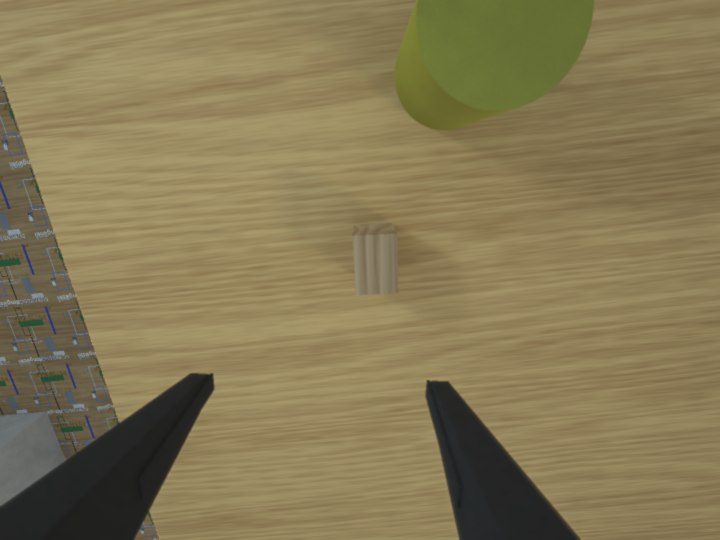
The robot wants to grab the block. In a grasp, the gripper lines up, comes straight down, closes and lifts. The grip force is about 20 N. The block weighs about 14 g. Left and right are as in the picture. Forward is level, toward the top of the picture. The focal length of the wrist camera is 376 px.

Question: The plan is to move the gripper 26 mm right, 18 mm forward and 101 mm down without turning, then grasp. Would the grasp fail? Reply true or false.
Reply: false

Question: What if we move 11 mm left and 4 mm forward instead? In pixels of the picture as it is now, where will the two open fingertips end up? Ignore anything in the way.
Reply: (176, 370) and (390, 376)

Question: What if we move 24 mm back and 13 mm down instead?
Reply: (235, 421) and (416, 427)

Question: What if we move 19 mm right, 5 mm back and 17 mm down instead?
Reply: (289, 367) and (471, 372)

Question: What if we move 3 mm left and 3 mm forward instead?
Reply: (202, 371) and (415, 378)

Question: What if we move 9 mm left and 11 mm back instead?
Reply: (187, 412) and (393, 418)

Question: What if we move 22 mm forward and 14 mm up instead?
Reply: (182, 337) and (439, 345)

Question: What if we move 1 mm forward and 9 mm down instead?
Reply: (225, 364) and (422, 370)

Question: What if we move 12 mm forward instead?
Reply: (209, 343) and (427, 350)
